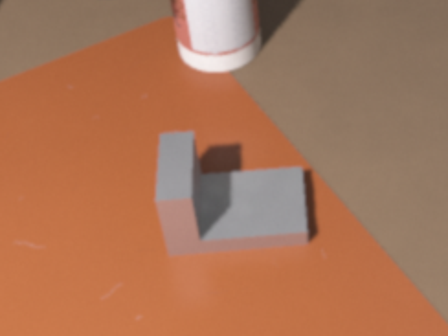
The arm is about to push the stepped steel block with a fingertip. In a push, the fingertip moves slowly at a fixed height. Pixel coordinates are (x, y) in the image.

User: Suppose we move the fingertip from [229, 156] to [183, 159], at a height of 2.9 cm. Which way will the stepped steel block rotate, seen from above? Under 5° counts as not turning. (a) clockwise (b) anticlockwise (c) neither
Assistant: b

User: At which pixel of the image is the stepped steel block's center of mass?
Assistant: [212, 200]

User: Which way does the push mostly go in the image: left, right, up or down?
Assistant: left
